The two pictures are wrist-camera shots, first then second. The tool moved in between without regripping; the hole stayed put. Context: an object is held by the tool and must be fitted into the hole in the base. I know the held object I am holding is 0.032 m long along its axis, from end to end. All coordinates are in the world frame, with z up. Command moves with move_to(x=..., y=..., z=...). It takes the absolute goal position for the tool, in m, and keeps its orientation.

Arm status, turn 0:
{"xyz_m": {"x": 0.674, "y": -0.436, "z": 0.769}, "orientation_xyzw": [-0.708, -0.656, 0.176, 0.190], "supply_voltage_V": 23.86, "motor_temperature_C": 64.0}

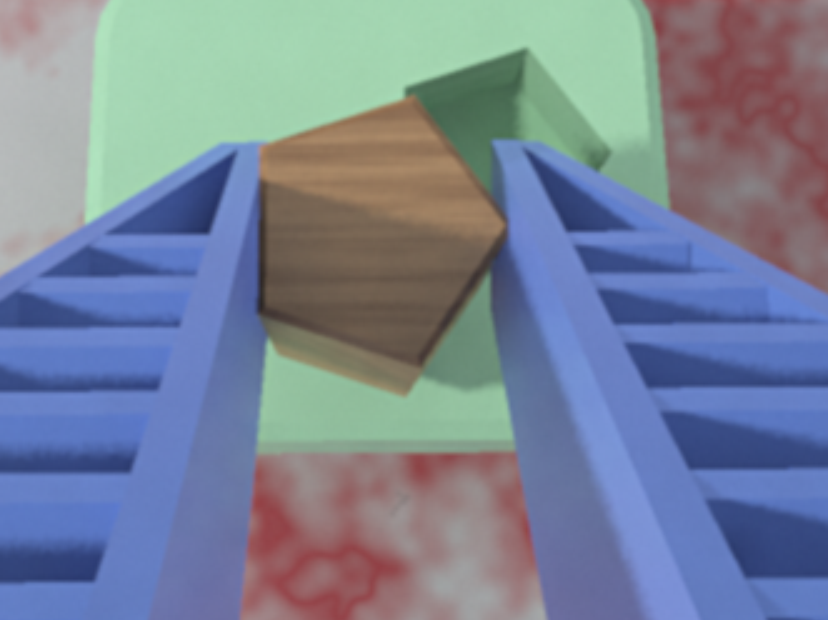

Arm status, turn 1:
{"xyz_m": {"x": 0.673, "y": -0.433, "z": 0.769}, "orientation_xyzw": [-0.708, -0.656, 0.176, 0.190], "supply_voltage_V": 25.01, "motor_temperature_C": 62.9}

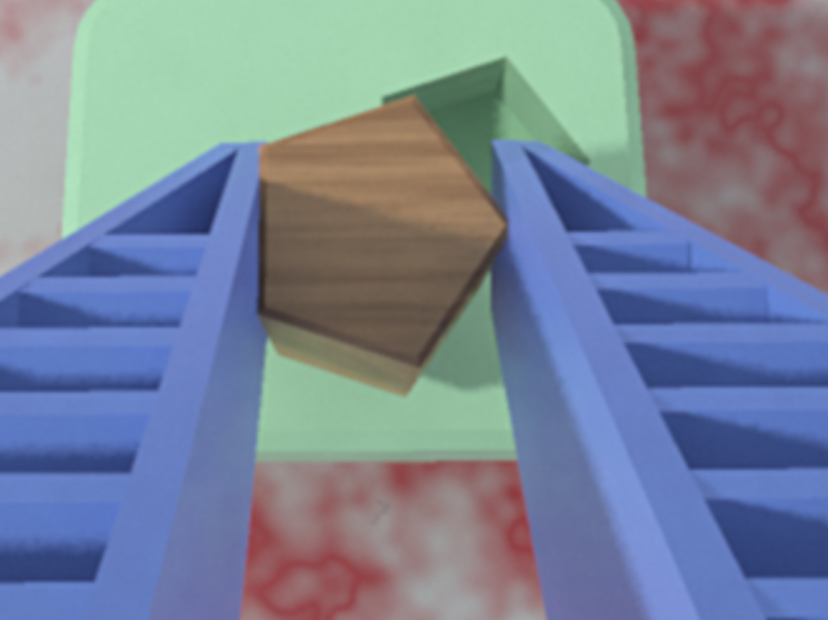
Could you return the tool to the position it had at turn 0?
move_to(x=0.674, y=-0.436, z=0.769)
